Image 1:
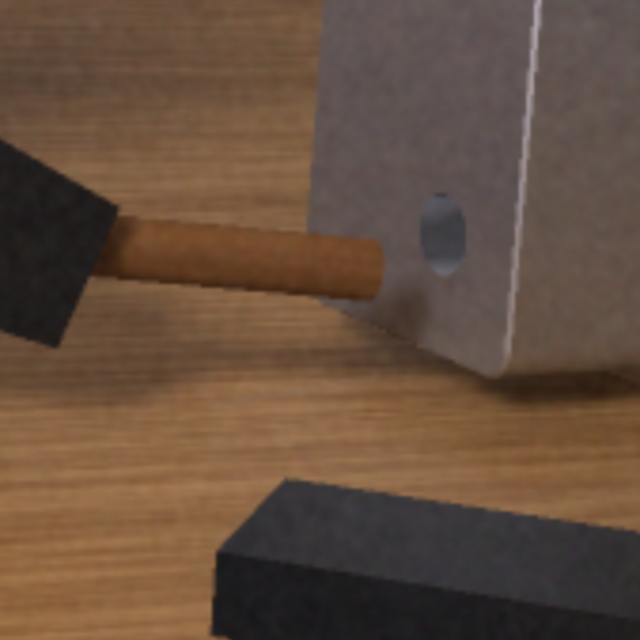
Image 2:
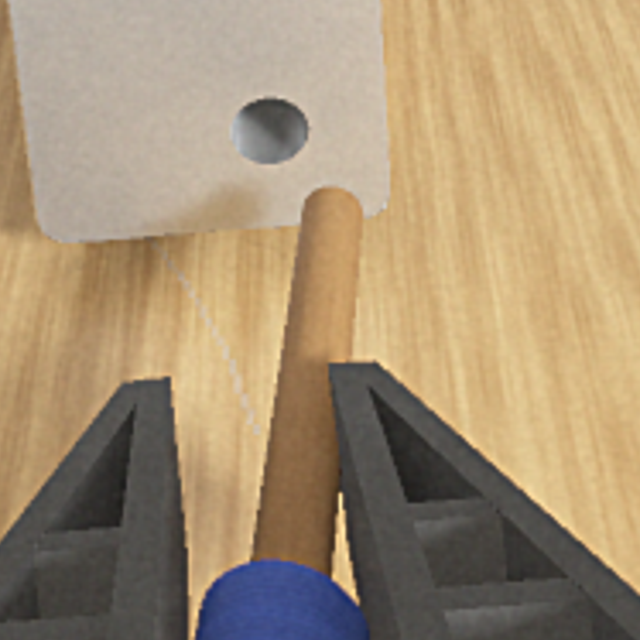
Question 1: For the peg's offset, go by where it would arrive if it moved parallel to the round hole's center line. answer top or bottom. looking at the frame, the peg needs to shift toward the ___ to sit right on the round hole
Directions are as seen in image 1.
top
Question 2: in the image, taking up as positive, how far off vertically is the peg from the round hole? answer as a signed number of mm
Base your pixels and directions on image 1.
-2.5 mm
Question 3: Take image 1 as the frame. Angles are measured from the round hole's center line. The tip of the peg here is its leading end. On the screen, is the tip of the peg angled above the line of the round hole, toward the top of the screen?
No
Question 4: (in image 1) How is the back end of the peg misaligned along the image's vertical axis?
Tilted up
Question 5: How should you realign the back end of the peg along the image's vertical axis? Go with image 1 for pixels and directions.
Tilt it down
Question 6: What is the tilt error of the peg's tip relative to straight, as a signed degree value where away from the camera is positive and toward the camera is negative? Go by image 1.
-9.0°
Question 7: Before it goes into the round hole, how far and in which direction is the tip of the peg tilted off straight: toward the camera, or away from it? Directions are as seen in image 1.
9.0° toward the camera
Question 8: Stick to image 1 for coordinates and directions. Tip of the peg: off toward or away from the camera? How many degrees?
Toward, 9.0°
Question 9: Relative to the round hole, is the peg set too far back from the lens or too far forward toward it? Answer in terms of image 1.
Too far forward toward the lens, 3.5 mm.
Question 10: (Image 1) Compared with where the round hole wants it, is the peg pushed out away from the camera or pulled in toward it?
Pulled in
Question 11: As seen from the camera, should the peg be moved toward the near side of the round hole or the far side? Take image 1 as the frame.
far
